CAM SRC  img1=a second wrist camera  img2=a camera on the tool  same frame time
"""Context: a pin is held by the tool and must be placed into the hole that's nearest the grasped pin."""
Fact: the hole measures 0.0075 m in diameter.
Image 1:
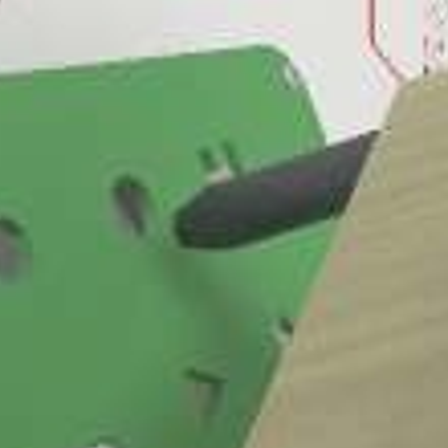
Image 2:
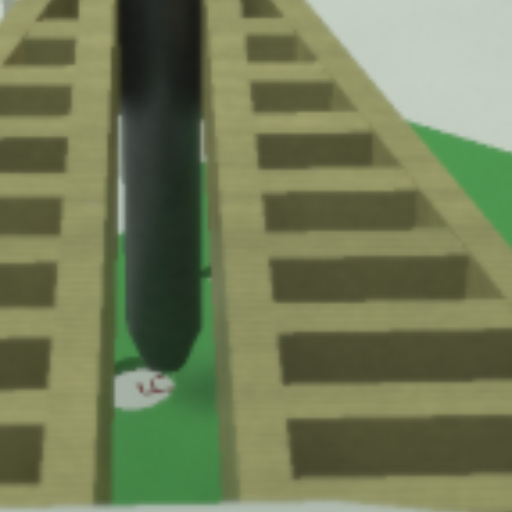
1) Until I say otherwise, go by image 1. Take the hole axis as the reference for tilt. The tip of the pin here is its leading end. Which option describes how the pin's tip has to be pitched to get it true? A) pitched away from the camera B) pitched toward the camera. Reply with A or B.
A

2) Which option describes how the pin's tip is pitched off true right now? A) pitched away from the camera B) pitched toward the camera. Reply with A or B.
B

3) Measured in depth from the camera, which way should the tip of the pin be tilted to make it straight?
Away from the camera

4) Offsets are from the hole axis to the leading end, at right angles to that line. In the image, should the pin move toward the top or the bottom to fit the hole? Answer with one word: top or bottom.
top

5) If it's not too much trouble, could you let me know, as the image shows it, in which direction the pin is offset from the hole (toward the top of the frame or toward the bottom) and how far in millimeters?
Toward the bottom of the frame, 3.8 mm

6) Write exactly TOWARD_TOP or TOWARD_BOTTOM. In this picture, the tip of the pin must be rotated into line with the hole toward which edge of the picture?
TOWARD_BOTTOM

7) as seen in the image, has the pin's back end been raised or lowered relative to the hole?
it's been lowered.
